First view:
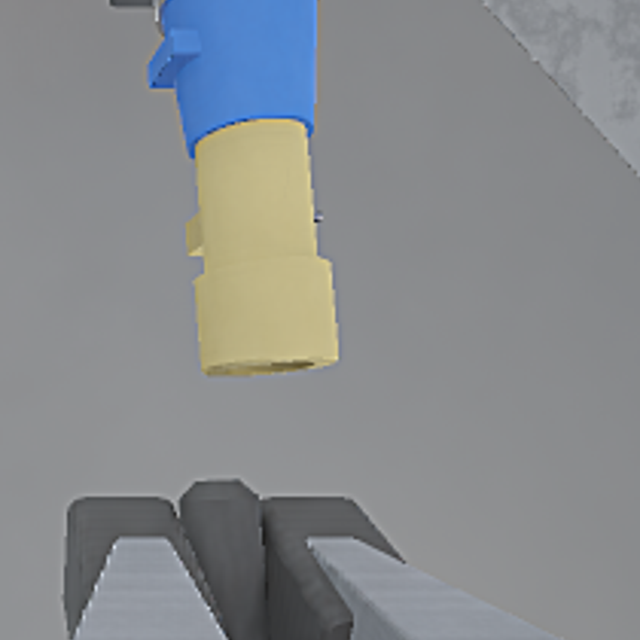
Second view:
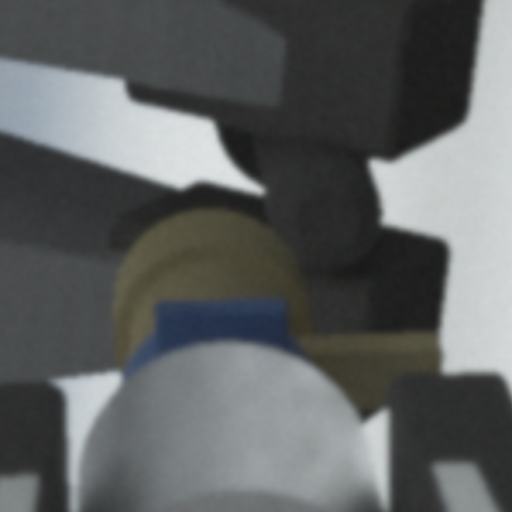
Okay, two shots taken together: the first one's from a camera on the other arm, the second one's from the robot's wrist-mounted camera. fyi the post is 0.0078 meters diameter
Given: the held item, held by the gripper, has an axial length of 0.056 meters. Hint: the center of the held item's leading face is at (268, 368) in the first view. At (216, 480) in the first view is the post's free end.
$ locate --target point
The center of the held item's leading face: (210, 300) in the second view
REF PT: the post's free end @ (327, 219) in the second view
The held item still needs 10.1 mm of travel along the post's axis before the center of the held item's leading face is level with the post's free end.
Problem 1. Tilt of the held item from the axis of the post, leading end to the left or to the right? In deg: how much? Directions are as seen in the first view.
0 deg
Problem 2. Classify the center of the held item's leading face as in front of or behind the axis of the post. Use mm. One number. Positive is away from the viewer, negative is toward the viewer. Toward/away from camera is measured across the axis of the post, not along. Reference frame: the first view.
-6.3
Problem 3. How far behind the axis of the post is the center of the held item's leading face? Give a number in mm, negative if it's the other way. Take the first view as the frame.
-6.3
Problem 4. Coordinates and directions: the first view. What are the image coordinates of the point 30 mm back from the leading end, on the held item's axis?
(241, 53)
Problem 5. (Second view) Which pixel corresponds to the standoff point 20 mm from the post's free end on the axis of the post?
(349, 301)
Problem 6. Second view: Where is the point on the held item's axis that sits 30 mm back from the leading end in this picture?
(223, 455)
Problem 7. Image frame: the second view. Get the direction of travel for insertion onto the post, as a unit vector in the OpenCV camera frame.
[-0.11, -0.30, 0.95]
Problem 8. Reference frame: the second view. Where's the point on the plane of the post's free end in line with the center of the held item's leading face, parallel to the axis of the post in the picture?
(206, 258)
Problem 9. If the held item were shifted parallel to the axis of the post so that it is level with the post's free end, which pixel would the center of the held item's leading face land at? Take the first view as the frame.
(278, 478)
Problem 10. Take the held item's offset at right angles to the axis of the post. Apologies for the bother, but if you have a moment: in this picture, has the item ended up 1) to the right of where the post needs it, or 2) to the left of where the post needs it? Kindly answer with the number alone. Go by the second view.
2
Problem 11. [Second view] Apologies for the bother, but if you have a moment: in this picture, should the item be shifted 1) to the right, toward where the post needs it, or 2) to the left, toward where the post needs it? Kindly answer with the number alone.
1
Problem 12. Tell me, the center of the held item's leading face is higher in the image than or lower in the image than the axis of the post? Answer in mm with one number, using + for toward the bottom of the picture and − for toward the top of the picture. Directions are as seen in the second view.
2.5
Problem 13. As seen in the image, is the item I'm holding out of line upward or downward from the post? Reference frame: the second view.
downward
